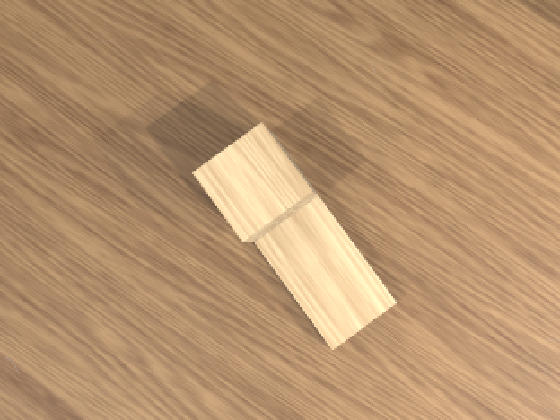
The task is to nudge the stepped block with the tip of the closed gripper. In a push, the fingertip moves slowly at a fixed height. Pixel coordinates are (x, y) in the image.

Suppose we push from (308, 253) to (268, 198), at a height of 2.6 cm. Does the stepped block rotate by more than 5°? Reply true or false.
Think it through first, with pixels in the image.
In the image, it goes mostly up.
The center of mass is at (278, 210).
The push's line passes through the center of mass.
Pushing up, through the center of mass, slides it with almost no turn.
Answer: false
